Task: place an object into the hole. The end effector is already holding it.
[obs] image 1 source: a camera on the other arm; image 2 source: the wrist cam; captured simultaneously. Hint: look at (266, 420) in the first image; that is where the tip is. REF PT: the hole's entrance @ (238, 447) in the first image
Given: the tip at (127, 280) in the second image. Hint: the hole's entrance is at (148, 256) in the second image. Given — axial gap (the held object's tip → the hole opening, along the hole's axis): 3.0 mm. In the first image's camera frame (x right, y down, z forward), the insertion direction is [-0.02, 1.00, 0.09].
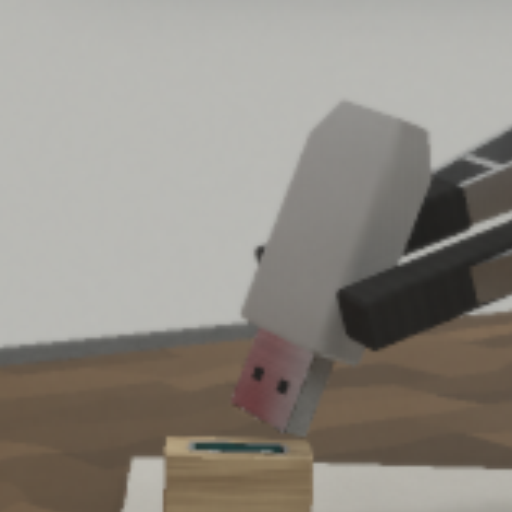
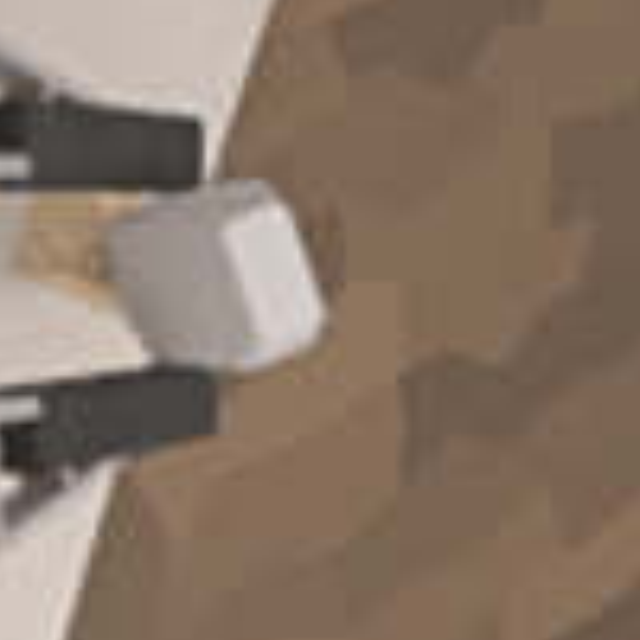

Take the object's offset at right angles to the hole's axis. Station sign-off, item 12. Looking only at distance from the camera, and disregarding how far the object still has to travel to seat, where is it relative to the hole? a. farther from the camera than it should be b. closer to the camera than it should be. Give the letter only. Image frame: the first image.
a
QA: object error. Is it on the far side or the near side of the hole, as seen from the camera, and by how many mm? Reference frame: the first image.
Far side, 5 mm
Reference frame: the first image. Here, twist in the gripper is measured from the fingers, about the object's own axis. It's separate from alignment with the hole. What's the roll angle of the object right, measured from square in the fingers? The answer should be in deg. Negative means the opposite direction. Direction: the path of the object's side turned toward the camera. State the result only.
18.0
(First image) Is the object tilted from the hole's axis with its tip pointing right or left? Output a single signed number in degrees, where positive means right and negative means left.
-19.5
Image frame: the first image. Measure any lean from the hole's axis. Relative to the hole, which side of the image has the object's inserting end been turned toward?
Left
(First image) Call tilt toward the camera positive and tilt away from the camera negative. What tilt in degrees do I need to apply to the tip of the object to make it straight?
-2.9°
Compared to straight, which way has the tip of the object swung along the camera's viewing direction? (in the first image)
Toward the camera
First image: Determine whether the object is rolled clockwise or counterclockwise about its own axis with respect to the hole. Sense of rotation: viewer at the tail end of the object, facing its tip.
Clockwise
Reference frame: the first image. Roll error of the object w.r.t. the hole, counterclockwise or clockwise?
Clockwise
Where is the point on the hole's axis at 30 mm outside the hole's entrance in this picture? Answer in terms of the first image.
(244, 231)
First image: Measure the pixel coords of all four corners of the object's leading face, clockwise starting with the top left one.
(228, 402), (250, 408), (305, 439), (284, 434)
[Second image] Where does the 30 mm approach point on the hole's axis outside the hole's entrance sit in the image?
(313, 271)
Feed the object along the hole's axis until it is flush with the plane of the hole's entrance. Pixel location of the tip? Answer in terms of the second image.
(113, 279)
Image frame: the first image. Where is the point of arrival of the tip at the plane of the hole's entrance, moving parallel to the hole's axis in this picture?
(266, 441)
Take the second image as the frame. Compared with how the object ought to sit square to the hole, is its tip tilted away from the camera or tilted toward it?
Away from the camera
